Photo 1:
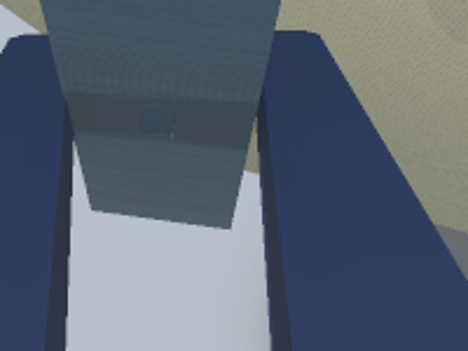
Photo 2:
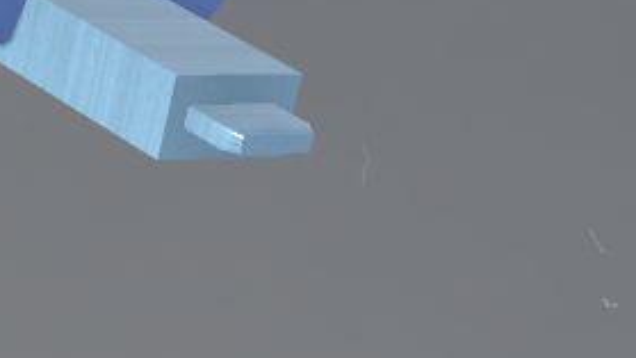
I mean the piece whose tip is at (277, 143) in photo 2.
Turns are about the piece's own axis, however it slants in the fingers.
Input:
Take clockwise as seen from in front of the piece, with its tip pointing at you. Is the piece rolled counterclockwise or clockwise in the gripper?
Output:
Counterclockwise
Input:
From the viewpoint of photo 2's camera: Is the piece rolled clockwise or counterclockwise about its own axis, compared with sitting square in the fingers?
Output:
Counterclockwise
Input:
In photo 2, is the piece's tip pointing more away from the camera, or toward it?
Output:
Toward
